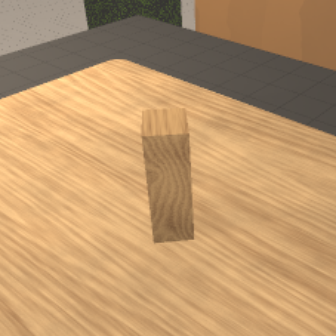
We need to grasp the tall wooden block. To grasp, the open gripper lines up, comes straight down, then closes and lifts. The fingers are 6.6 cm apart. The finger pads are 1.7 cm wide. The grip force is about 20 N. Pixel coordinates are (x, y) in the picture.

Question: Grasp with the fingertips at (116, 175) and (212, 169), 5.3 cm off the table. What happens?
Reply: It's held firmly, and lifts cleanly.
